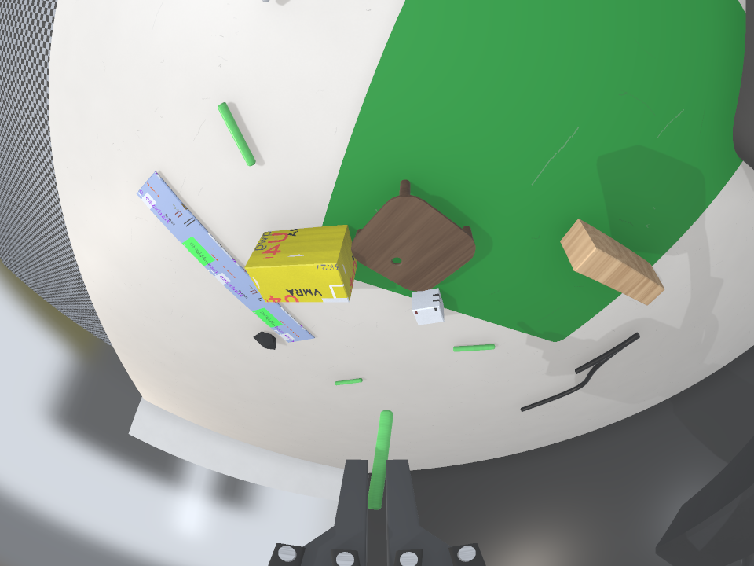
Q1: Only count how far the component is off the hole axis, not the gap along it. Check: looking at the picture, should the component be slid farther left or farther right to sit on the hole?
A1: Farther left
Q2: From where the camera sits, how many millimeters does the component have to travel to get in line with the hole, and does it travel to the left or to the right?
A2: 1.2 mm, to the left
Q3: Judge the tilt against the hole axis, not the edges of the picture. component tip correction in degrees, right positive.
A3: -2
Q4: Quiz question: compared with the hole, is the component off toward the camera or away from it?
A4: Toward it
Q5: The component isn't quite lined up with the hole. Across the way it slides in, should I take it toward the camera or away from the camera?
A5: away
